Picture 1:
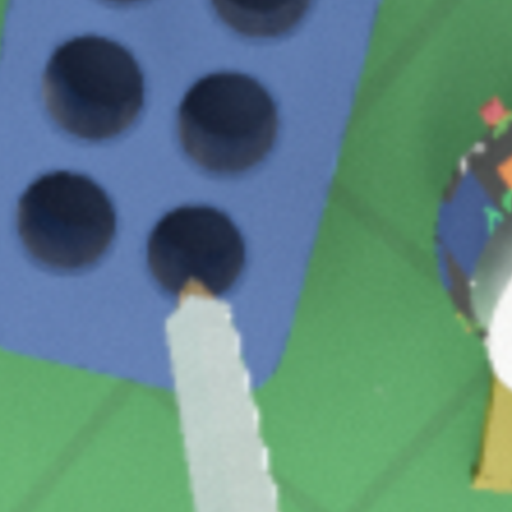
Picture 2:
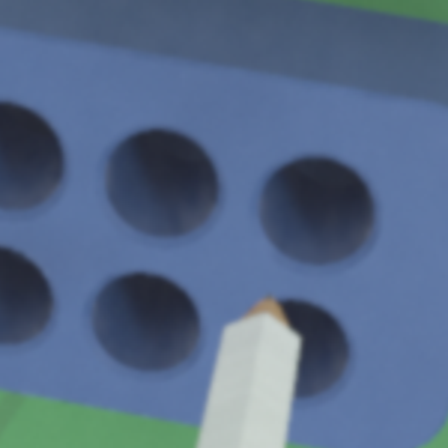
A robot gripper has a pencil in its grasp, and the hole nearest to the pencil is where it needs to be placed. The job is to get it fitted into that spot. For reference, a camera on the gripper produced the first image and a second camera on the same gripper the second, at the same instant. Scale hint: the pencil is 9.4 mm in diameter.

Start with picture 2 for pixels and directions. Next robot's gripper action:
Swing the pencil's rear end 7° away from the viewer, pivoting on its leading end. Move the pencil 2.7 mm to the right. Then push it straight in.
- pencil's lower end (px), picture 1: [191, 281]
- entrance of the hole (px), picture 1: [195, 254]
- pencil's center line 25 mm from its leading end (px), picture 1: [206, 355]
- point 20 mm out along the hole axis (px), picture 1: [191, 296]
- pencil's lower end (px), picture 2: [269, 298]
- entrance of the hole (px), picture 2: [315, 215]
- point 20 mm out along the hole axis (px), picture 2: [296, 289]
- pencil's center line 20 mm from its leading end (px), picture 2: [257, 365]
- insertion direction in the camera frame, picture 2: [0.17, -0.60, 0.78]
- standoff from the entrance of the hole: 22.3 mm
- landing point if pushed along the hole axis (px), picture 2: [293, 215]
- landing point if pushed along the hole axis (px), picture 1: [196, 236]
